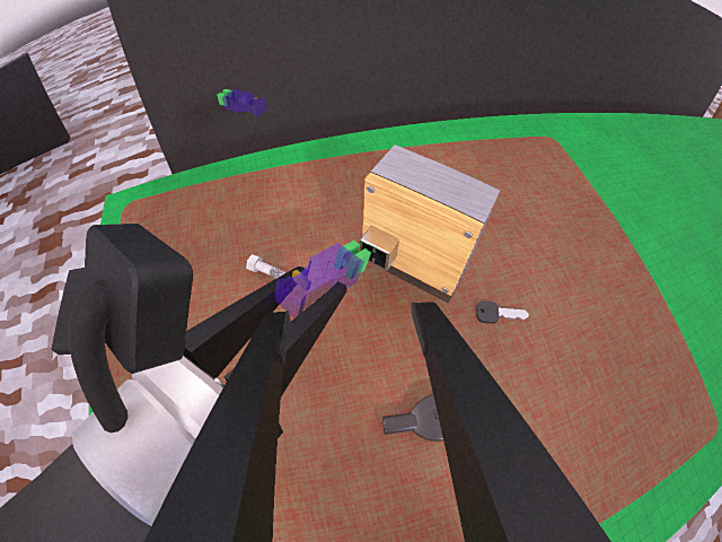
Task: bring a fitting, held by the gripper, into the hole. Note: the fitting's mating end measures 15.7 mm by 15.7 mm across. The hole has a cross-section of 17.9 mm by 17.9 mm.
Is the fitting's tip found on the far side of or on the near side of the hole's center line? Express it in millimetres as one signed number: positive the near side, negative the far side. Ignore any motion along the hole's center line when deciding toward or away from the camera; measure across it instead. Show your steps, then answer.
Leading end at x=359, y=254, hole at x=373, y=255
Gap along the axis ≈ 4.0 mm
Pushed straight in, it lands at x=362, y=250
Its miss has a component of 2.2 px to the far side
Scale that way ≈ 0.74 px/mm
Offset = 2.2 / 0.74 = 3.0 mm
So: -3.0

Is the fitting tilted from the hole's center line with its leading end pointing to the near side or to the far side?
Far side

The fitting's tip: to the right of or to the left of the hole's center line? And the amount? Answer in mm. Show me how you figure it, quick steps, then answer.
Leading end at x=359, y=254, hole at x=373, y=255
Gap along the axis ≈ 4.0 mm
Pushed straight in, it lands at x=362, y=250
Its miss has a component of 11.7 px left
Scale that way ≈ 1.45 px/mm
Offset = 11.7 / 1.45 = 8.1 mm
So: Left, 8.1 mm

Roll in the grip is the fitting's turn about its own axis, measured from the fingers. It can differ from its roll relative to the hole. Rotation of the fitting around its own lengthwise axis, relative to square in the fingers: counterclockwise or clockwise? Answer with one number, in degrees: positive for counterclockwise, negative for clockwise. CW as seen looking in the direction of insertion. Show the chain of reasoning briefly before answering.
Across its leading end, its midline runs from x=351, y=249 to x=368, y=260
Square in the fingers, that would run from x=351, y=251 to x=368, y=258
So it's rolled about 15° clockwise
So: -15

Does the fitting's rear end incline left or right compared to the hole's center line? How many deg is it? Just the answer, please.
Left, 15°

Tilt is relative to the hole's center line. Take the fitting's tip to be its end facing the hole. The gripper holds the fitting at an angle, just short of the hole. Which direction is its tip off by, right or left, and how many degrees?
Right, 15 degrees
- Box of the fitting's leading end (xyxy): [349, 242, 371, 267]
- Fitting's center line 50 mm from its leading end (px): x=310, y=285
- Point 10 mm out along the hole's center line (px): x=366, y=266
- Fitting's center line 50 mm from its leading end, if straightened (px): x=319, y=310
